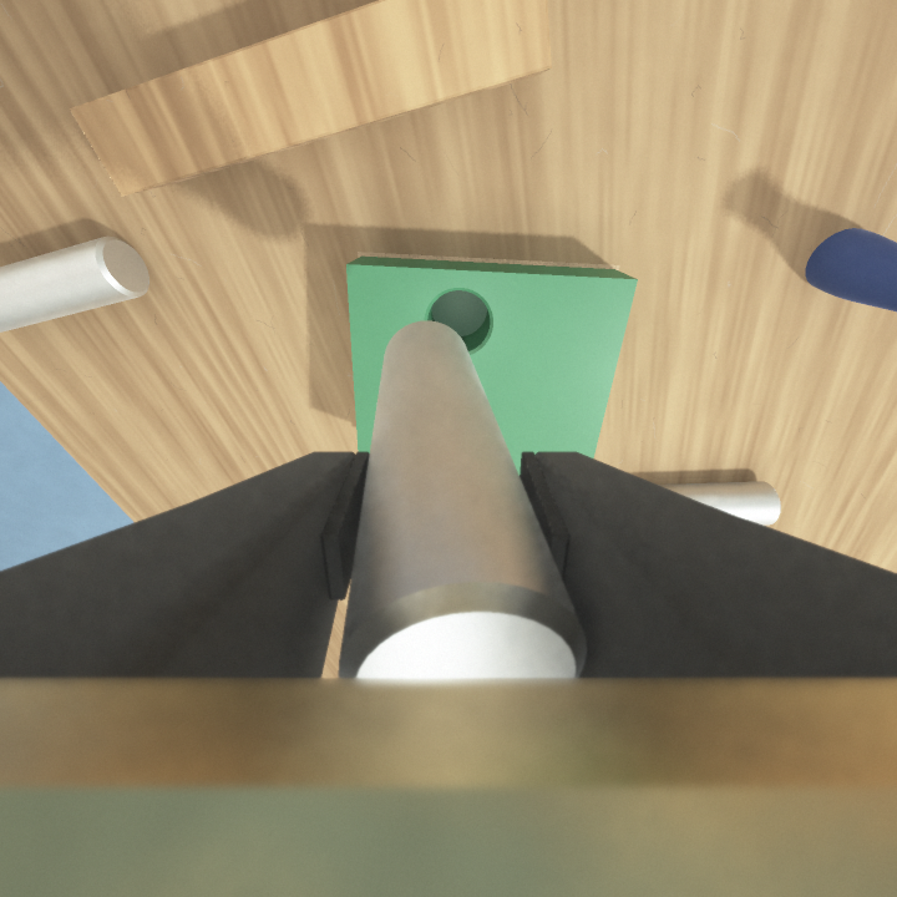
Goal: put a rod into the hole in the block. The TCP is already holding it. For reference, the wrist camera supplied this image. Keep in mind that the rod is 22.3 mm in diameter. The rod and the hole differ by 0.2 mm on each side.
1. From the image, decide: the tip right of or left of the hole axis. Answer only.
left
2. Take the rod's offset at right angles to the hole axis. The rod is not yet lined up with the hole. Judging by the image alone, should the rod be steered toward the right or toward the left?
Toward the right
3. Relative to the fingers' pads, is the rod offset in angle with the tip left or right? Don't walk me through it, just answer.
left
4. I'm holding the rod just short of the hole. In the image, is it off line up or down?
up
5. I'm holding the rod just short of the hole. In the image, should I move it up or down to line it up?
down
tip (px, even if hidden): (426, 361)
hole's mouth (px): (458, 323)
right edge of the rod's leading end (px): (462, 360)
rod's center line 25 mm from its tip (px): (431, 399)
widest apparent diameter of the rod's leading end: 72 px
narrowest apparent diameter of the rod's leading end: 69 px
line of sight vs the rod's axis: 19°
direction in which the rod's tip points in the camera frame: [-0.08, -0.47, 0.88]
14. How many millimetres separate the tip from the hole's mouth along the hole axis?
Hard to tell when looking along the axis: probably 43 to 59 mm. A look from the side would settle it.
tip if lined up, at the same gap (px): (456, 366)
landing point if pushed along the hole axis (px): (436, 319)
